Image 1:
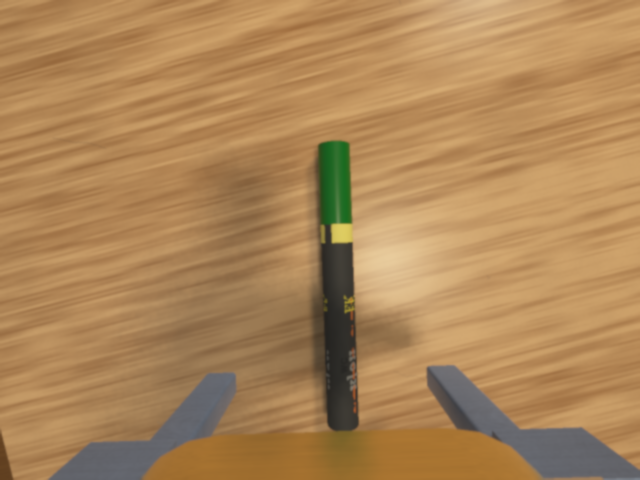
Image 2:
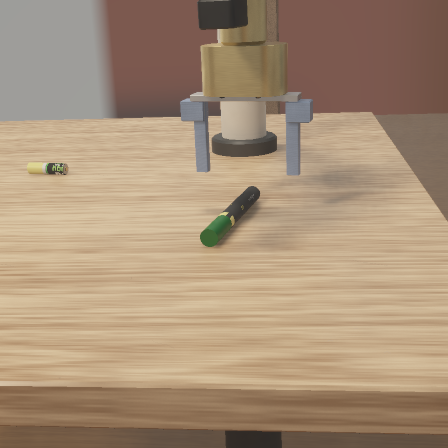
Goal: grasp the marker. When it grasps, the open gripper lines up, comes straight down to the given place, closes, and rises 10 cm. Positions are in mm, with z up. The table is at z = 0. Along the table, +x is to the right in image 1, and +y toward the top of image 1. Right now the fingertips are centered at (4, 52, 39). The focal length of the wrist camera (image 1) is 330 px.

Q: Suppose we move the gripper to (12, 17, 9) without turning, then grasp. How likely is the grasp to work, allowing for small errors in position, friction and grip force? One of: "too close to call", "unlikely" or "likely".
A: too close to call
